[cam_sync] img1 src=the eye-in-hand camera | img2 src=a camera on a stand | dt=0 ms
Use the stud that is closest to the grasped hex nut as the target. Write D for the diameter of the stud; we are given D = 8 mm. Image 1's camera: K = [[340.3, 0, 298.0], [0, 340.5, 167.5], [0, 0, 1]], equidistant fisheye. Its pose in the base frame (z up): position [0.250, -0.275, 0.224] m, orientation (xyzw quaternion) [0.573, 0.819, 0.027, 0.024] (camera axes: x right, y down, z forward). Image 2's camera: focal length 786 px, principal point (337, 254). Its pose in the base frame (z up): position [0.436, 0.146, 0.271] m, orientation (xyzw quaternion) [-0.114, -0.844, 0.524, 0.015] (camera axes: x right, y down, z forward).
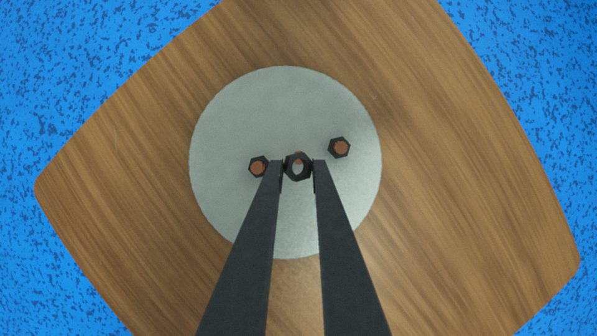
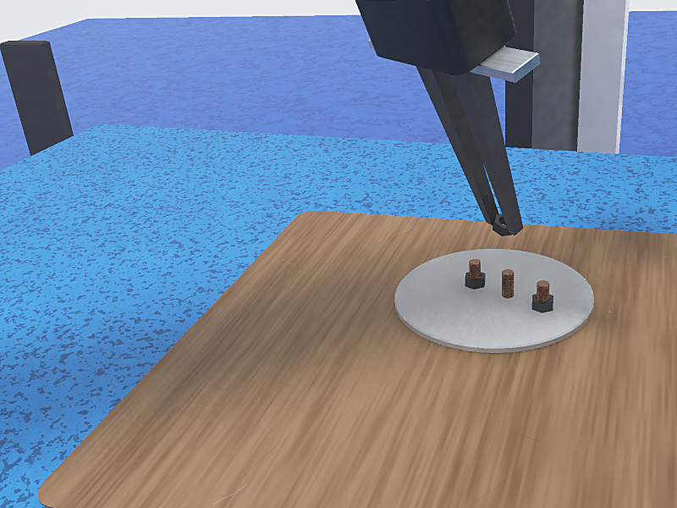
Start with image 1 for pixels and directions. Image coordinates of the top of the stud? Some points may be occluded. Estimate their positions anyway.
(298, 157)
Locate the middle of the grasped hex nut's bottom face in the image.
(295, 166)
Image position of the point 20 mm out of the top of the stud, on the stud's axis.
(298, 159)
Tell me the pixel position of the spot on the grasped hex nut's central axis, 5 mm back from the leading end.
(299, 167)
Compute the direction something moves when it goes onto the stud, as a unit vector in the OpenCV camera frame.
[0.01, -0.07, 1.00]
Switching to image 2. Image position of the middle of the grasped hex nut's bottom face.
(502, 228)
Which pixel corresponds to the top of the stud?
(507, 271)
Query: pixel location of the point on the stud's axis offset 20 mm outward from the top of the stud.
(507, 244)
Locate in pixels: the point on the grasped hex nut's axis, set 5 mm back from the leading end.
(504, 223)
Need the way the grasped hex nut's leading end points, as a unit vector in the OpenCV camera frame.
[-0.11, 0.69, 0.71]
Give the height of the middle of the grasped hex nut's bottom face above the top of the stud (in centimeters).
3.11
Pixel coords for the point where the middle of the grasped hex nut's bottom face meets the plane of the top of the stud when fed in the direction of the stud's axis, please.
(502, 272)
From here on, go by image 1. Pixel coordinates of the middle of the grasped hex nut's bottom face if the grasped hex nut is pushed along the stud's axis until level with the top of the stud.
(296, 162)
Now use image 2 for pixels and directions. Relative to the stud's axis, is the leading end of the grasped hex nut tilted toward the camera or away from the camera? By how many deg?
17° away
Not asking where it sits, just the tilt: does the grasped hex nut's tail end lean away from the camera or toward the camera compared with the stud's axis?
toward
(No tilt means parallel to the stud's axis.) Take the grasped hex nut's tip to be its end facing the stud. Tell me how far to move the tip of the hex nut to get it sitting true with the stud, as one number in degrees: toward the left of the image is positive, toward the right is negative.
-15°
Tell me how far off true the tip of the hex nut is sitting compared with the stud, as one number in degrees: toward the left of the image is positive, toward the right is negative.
15°
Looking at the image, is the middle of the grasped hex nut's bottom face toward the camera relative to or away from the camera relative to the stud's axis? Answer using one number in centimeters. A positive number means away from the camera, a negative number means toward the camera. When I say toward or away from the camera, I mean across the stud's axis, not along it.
-0.08
